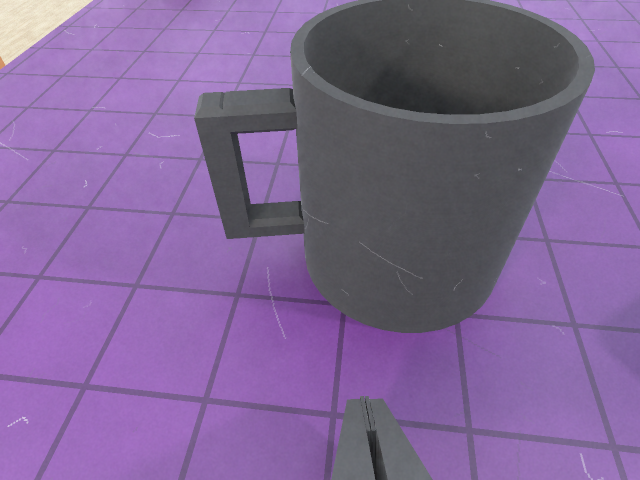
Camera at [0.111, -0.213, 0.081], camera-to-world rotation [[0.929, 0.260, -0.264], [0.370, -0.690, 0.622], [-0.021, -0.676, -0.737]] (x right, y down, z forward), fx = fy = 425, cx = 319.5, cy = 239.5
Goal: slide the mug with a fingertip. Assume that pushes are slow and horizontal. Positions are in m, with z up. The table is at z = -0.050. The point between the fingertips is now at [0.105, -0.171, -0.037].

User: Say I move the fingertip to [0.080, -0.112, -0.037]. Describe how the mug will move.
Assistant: It slides, and turns clockwise by about 15° (seen from above).

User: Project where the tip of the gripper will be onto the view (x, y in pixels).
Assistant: [348, 247]

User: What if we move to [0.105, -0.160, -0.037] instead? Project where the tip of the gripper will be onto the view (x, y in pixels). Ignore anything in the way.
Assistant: [376, 386]

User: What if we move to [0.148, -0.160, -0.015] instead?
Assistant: [571, 413]

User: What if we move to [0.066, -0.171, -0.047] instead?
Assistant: [242, 389]

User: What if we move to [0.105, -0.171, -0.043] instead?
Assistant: [363, 432]
